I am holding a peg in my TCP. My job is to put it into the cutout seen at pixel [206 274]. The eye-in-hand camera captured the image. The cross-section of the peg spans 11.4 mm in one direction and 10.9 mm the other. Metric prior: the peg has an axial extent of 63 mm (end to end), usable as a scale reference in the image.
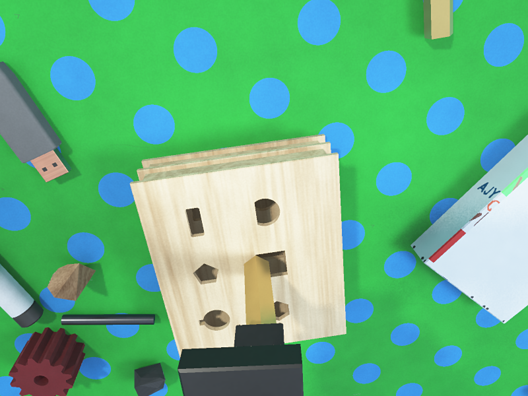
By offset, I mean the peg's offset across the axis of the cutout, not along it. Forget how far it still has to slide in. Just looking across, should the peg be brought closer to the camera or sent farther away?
farther away

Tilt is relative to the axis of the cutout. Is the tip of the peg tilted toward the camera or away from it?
toward

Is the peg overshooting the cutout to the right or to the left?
right
